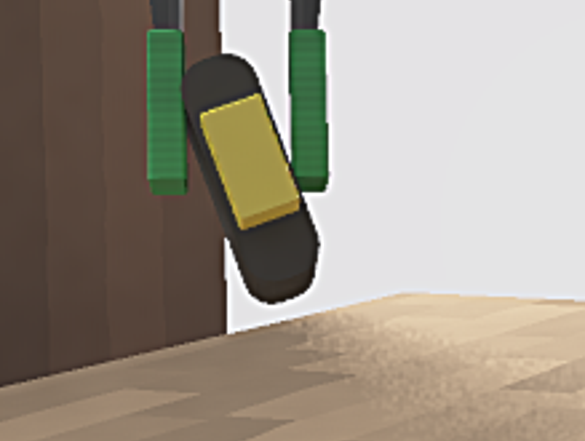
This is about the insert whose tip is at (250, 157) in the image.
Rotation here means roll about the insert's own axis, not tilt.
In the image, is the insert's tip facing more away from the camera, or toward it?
toward
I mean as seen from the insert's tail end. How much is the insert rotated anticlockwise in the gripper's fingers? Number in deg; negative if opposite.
-19
